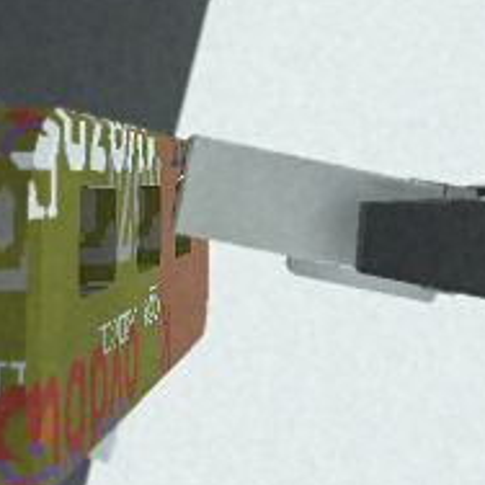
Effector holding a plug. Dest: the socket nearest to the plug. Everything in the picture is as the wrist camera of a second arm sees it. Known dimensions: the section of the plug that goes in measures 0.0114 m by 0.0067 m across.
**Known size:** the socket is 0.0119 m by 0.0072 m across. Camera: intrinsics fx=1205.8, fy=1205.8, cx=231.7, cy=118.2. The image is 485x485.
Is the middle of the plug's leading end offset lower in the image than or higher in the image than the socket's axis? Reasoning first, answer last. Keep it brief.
Tip at [180, 179], socket at [98, 238]
Gap along the axis ≈ 5.3 mm
Pushed straight in, it lands at [106, 179]
Its miss has a component of 59.0 px up in the image
Scale that way ≈ 14.32 px/mm
Offset = 59.0 / 14.32 = 4.1 mm
Answer: higher
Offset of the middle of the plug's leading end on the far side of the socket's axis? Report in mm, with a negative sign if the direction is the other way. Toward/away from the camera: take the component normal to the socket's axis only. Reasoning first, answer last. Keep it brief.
Tip at [180, 179], socket at [98, 238]
Gap along the axis ≈ 5.3 mm
Pushed straight in, it lands at [106, 179]
Its miss has a component of 6.5 px away from the camera
Scale that way ≈ 2.95 px/mm
Offset = 6.5 / 2.95 = 2.2 mm
Answer: 2.2
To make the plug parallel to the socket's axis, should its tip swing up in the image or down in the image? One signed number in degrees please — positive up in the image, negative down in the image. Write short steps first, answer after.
Tip at [180, 179]
10 mm back along its center line: [317, 208]
If it were straight, that would be at [322, 180]
The difference has a component of 28.2 px down in the image
At about 14.23 px/mm, that's 28.2 / 14.23 = 2.0 mm
Its tail end leans asin(2.0 / 10) = 12° that way, so its tip points up in the image
Answer: -12
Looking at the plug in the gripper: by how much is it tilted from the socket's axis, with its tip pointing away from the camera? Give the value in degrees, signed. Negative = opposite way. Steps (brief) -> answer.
If it were straight, the plug would be seen about 82° from end-on
It's seen about 91° from end-on
Its tail end leans 91 - 82 = 9° away from the camera, so its tip points towards the camera
Answer: -9
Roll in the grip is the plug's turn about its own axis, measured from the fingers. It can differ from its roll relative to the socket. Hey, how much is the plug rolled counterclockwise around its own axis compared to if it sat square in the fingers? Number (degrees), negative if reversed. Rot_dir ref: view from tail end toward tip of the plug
0
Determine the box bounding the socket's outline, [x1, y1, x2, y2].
[78, 185, 116, 299]
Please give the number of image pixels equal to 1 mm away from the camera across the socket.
3.1
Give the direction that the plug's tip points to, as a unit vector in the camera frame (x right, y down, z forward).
[-0.98, -0.21, -0.05]
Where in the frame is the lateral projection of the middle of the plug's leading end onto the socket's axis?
[175, 239]
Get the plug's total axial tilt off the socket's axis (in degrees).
15
